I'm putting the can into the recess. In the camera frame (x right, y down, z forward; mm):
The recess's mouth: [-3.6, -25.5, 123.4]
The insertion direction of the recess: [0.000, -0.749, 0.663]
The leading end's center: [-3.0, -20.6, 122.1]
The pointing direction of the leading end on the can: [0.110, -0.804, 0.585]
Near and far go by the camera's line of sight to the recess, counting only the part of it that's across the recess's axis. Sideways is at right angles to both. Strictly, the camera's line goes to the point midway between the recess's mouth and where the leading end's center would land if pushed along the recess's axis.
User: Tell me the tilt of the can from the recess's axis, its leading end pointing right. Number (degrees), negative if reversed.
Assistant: 6
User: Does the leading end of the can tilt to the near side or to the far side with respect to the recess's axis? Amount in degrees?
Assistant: near side, 6°
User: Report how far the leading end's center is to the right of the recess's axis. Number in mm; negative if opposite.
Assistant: 0.7
